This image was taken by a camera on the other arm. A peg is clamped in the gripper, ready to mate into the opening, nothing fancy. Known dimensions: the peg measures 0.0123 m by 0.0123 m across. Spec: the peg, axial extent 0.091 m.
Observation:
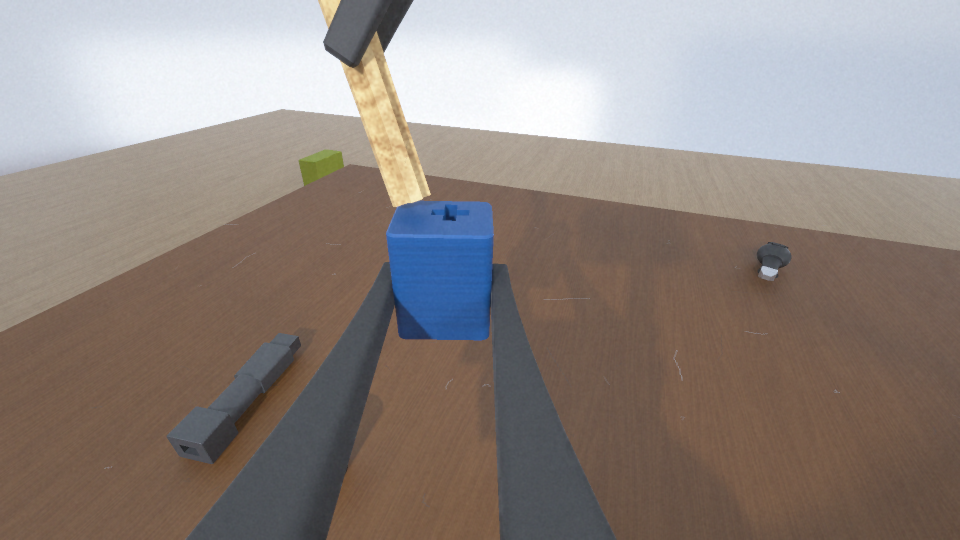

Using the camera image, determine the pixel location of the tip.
(412,200)
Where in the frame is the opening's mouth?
(450,212)
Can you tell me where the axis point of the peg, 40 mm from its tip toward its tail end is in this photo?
(367,72)
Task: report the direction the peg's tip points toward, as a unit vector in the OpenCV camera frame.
[0.28, 0.91, 0.30]
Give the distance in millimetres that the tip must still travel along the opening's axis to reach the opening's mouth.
3.8 mm
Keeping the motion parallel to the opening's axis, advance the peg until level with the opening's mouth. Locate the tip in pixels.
(412,211)
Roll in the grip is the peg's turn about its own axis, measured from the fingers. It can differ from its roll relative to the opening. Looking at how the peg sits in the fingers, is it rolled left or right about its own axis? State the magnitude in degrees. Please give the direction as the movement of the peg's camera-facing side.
right, 27°
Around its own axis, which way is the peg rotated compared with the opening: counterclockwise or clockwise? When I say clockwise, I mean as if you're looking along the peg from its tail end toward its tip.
counterclockwise
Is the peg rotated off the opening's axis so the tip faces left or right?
right
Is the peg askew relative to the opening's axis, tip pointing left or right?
right
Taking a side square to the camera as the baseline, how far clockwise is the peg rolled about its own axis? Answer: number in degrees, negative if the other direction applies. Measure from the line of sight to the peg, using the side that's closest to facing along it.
-14
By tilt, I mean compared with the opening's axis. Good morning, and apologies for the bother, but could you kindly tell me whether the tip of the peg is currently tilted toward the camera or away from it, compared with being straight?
Toward
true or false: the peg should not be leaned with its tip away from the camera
false
